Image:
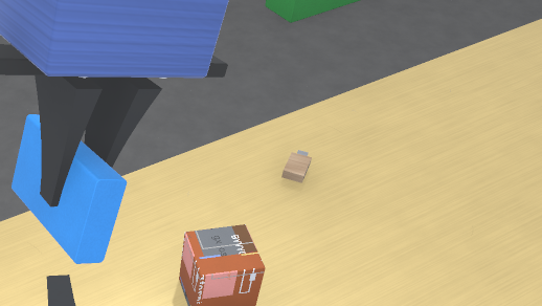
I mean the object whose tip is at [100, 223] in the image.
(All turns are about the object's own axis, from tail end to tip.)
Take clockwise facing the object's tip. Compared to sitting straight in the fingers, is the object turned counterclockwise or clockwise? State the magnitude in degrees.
5 degrees clockwise
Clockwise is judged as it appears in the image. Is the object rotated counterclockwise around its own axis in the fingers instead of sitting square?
No
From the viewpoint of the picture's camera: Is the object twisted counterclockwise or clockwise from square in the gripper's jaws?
Clockwise
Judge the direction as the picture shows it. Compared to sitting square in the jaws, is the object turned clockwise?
Yes
